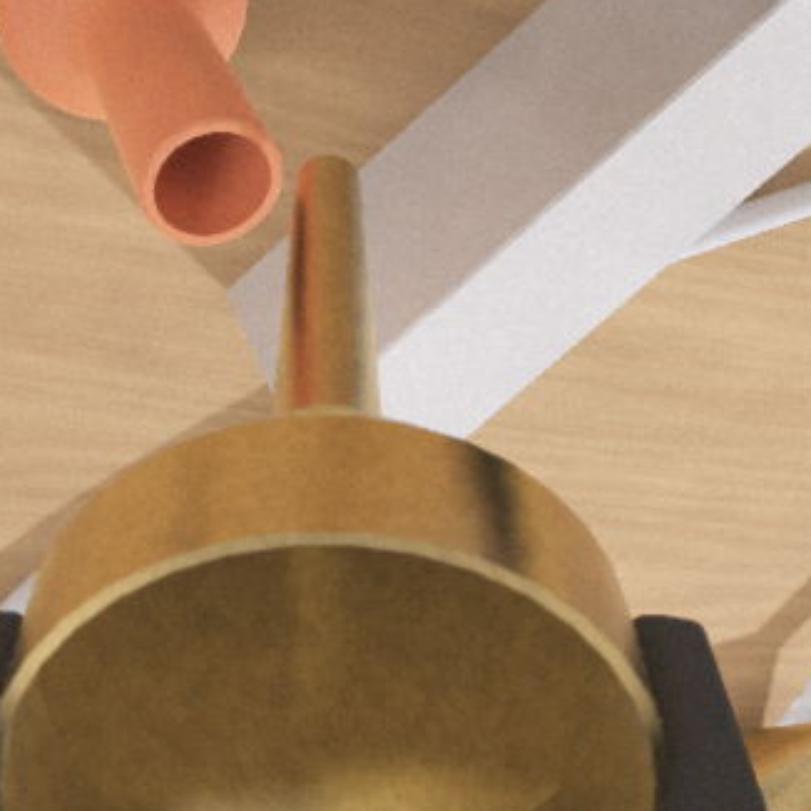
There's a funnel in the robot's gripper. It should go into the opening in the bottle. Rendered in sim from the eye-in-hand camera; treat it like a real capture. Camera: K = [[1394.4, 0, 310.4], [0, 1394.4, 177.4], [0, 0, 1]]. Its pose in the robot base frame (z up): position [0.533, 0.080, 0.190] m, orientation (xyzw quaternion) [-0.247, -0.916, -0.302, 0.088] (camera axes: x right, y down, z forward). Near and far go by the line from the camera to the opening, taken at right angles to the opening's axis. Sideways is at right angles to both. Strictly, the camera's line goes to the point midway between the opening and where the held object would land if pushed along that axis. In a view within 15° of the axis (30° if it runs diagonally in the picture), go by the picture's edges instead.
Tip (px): (327, 185)
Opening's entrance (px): (213, 184)
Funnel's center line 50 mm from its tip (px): (327, 469)
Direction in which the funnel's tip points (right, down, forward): [0.01, -0.41, 0.91]
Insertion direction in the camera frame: [-0.31, -0.51, 0.80]
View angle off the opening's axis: 35°
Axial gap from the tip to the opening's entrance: 0.0044 m
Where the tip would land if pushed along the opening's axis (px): (314, 164)

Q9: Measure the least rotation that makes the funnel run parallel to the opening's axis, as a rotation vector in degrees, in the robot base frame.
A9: [-15, -14, 0]

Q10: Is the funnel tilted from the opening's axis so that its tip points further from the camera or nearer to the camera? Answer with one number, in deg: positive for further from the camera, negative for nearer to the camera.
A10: 15

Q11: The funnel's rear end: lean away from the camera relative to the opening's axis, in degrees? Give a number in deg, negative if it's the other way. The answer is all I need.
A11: -15

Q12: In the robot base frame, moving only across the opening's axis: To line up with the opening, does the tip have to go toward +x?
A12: Yes

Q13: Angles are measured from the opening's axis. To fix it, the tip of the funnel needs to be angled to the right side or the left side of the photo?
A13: It needs to be angled to the left side.

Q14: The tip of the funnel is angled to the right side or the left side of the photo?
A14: It is angled to the right side.
